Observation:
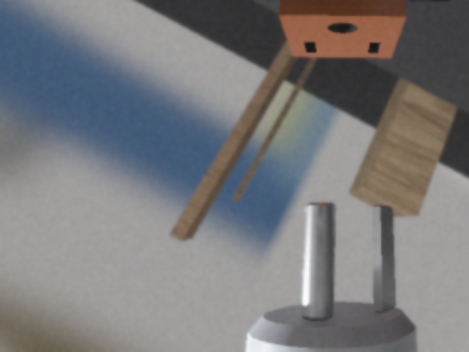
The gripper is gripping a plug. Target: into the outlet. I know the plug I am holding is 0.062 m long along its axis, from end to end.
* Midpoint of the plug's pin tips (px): (337,204)
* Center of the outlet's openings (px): (342,39)
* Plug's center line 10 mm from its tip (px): (335,273)
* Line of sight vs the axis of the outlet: 71°
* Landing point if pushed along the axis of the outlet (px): (339,45)
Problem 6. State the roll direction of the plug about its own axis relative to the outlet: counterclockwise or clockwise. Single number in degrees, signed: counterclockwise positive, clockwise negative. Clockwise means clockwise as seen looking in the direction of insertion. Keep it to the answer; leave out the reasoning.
26
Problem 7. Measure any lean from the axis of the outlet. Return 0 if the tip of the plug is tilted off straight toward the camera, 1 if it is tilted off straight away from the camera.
1
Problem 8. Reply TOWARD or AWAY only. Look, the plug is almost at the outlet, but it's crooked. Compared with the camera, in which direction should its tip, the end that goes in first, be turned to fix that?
TOWARD
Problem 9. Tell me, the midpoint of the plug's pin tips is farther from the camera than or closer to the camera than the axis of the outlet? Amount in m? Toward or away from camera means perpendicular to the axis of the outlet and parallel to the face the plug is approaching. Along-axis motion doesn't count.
0.004 m farther
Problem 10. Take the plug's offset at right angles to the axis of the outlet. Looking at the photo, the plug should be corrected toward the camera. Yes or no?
Yes
